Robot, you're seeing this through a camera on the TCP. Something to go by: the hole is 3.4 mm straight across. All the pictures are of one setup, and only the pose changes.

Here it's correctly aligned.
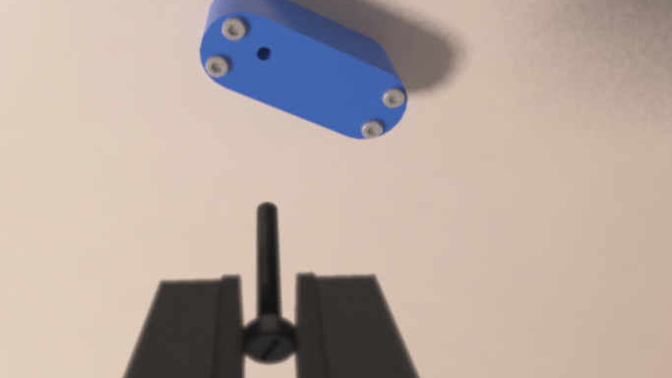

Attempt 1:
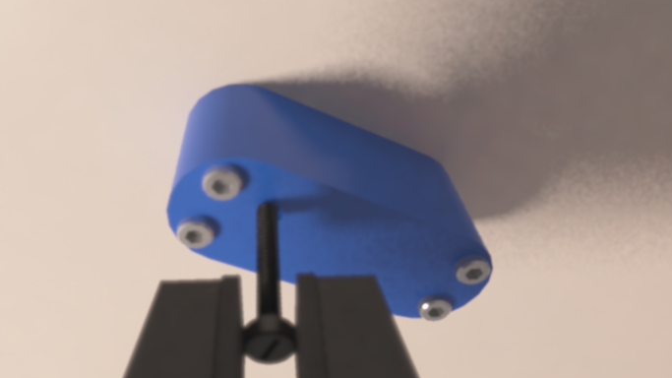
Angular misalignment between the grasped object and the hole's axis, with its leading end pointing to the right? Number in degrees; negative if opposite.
0
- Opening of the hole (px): x=271, y=214

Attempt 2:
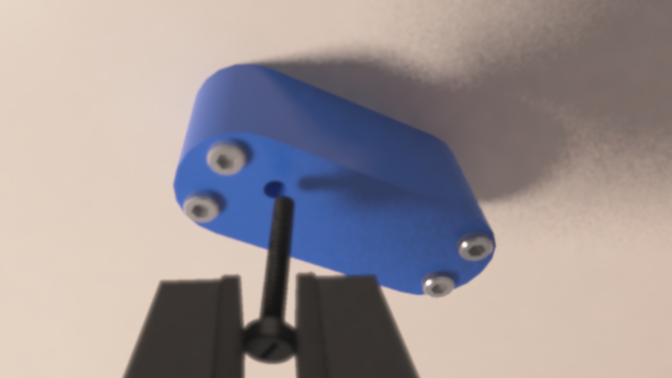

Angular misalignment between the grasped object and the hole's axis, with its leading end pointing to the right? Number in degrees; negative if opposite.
5
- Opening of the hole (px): x=275, y=189

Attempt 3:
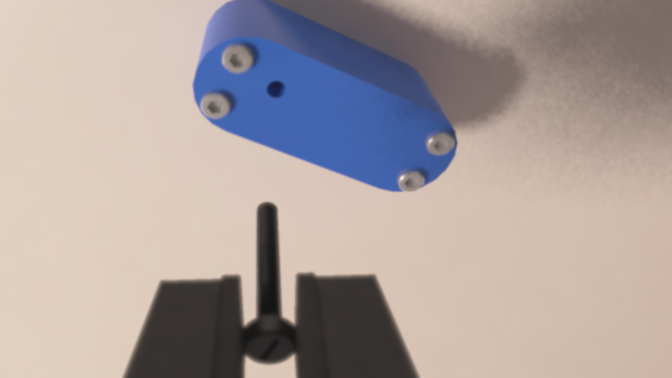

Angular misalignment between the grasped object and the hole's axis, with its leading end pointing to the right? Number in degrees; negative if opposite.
0
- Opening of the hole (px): x=276, y=89

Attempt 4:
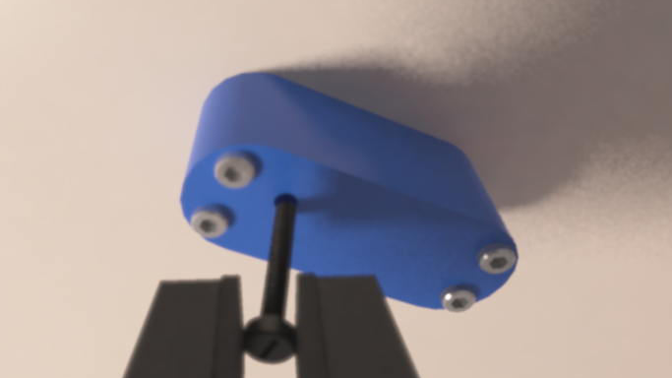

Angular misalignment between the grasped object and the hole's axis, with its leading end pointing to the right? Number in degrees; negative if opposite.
6
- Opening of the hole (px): x=285, y=202

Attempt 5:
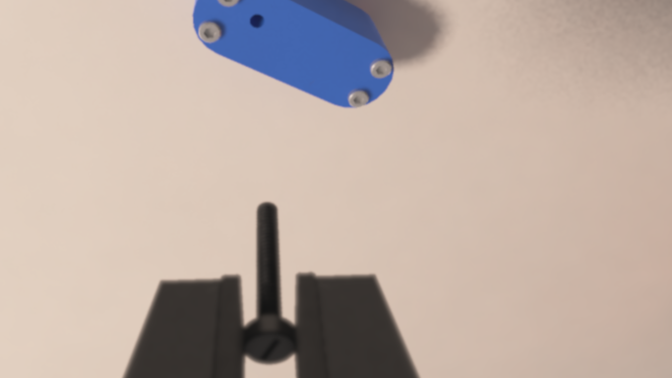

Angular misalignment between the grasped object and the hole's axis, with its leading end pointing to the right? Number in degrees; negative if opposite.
2
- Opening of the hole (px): x=257, y=21

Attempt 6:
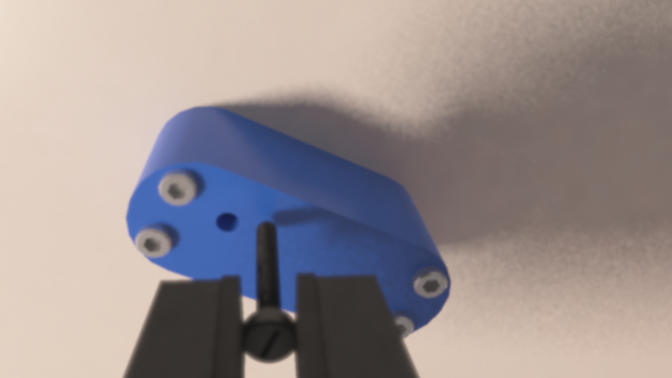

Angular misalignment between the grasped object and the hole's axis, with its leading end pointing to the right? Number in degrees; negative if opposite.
0
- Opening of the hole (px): x=227, y=222

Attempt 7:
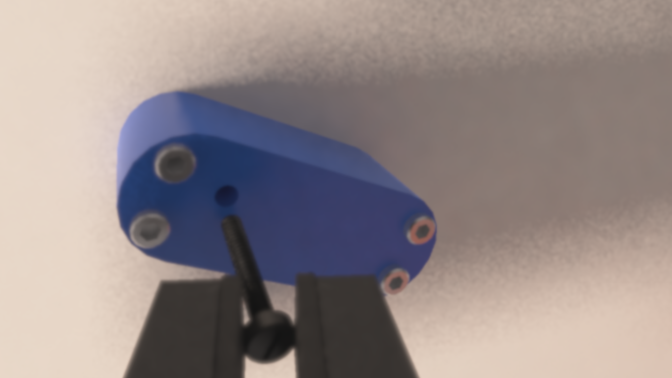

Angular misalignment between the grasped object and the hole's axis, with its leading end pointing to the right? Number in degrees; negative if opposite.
2
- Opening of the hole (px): x=226, y=196
